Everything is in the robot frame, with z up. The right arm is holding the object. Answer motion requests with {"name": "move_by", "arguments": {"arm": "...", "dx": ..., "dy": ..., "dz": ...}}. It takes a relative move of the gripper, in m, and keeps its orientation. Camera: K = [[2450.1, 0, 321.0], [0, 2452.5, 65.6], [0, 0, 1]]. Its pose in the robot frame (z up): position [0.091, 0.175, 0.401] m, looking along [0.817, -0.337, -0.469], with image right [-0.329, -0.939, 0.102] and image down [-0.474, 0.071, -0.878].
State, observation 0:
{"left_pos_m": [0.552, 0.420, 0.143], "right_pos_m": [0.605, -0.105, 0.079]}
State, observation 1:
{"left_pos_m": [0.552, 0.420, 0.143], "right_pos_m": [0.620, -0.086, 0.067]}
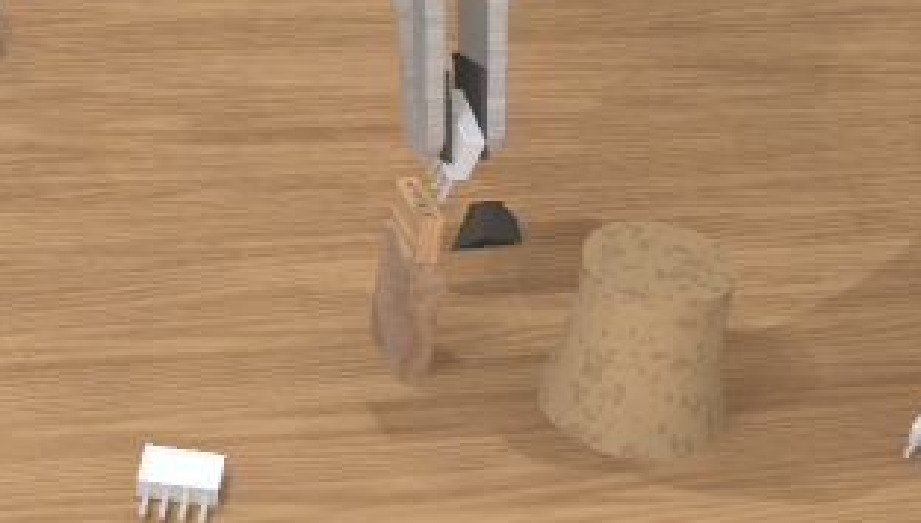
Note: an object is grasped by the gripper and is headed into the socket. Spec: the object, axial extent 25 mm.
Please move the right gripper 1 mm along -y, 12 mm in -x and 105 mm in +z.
{"name": "move_by", "arguments": {"arm": "right", "dx": -0.012, "dy": -0.001, "dz": 0.105}}
